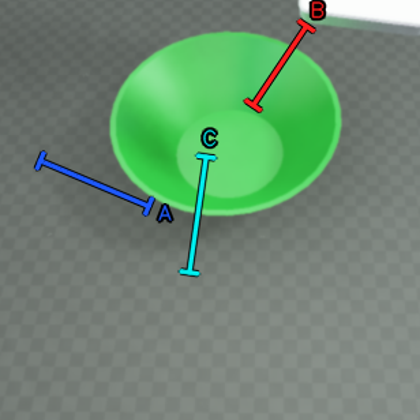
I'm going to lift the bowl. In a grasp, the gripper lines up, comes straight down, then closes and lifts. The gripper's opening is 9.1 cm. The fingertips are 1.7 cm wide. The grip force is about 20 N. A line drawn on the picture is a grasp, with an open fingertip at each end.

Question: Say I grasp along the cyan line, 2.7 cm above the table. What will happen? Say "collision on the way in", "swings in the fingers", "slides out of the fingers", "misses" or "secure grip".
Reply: swings in the fingers
